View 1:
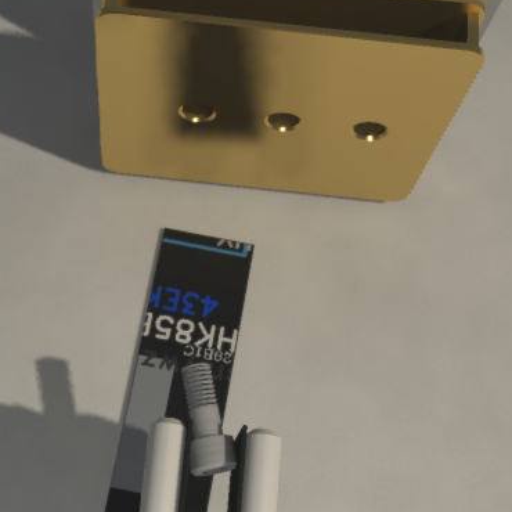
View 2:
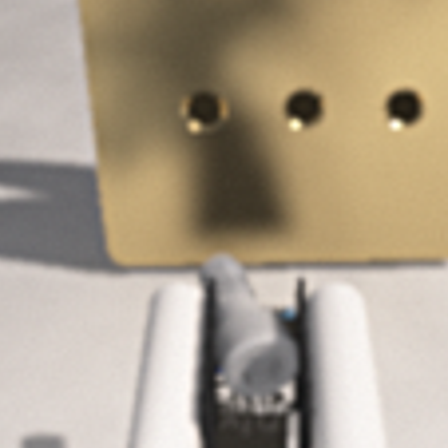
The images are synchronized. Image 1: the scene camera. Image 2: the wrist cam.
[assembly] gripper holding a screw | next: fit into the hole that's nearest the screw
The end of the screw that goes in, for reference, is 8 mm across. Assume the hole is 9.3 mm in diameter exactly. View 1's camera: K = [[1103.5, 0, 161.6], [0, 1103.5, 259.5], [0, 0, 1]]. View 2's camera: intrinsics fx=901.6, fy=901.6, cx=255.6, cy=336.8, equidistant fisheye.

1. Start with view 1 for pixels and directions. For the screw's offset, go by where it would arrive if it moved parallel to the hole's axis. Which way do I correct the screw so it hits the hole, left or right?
left

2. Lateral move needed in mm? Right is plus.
-6.6 mm

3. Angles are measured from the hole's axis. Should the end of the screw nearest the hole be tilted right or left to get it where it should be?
right

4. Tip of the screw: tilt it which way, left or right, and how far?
16° to the right
